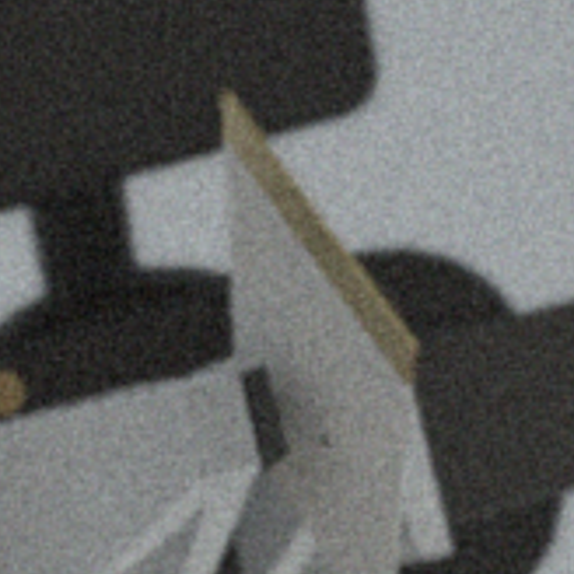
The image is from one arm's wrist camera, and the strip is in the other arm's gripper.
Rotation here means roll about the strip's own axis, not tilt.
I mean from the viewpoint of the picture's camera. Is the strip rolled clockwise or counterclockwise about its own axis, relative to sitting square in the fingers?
counterclockwise
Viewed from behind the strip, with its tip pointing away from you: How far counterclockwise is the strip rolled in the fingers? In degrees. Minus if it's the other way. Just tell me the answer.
-14
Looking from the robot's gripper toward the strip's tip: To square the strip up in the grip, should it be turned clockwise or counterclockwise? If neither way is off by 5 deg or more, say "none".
counterclockwise
